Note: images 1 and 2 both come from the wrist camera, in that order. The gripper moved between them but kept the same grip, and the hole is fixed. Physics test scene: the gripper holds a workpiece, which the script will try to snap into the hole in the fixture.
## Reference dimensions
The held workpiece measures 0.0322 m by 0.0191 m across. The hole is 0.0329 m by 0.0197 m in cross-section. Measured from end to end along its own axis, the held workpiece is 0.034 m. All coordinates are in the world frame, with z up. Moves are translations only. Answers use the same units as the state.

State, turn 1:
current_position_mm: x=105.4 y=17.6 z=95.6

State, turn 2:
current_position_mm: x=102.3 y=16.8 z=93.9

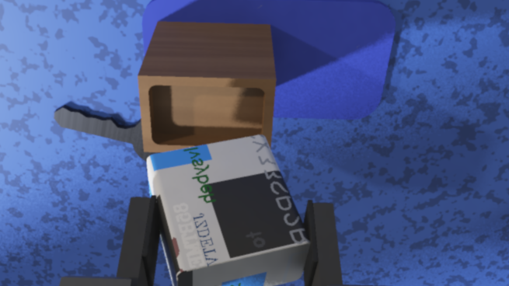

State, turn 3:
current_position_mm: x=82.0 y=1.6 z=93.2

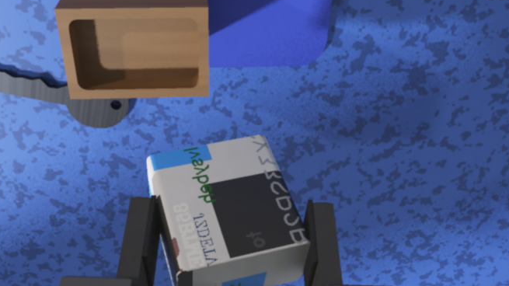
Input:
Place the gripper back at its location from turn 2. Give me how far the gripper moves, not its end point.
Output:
x=20.3 y=15.2 z=0.7

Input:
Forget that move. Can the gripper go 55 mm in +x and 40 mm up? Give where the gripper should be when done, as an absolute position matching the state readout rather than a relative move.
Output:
x=137.0 y=1.6 z=133.2
